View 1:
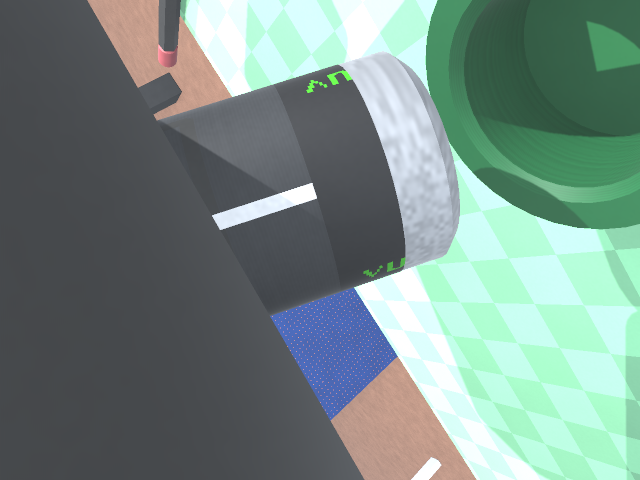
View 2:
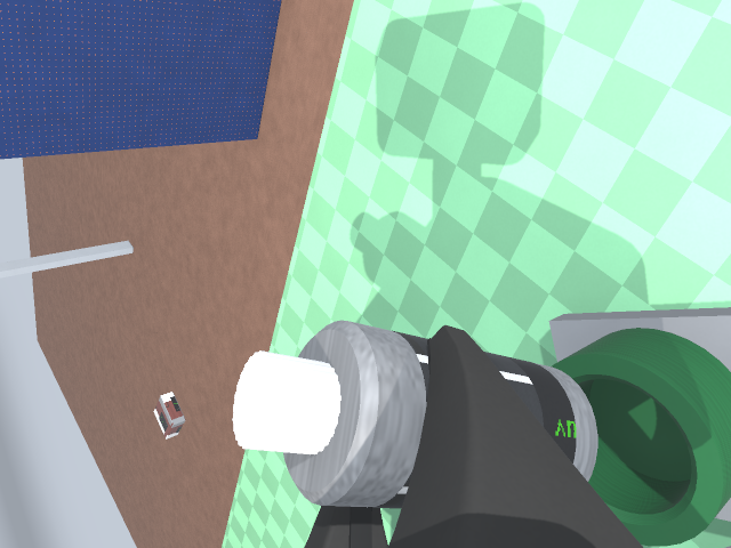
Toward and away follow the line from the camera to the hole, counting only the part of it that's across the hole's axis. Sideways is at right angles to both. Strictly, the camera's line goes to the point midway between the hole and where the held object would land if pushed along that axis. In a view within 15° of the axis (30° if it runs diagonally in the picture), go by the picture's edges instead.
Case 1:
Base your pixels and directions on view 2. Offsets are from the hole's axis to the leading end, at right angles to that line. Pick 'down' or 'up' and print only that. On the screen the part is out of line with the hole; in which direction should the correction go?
down
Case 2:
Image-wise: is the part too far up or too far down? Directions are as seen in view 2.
Too far up
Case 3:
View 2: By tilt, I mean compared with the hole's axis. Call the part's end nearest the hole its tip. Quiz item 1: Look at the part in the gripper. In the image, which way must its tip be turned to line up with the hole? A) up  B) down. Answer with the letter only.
A
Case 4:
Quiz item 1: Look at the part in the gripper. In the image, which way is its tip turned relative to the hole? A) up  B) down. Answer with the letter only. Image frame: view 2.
B
